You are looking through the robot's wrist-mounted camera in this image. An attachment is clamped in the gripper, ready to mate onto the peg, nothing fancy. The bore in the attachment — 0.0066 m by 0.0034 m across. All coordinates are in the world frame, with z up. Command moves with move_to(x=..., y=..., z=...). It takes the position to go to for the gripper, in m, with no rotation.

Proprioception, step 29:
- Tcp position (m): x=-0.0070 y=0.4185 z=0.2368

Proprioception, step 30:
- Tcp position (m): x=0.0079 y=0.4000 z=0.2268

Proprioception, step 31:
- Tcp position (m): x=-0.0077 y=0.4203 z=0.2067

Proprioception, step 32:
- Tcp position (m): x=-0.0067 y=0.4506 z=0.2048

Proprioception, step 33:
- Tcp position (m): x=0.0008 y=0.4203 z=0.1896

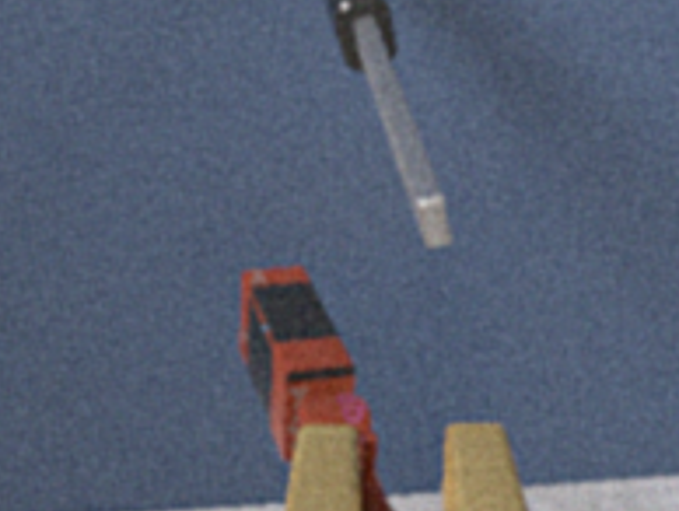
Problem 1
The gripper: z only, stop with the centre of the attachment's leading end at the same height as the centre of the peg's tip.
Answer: move_to(x=0.0008, y=0.4203, z=0.1887)
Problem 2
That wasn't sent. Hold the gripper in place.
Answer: move_to(x=0.0008, y=0.4203, z=0.1896)
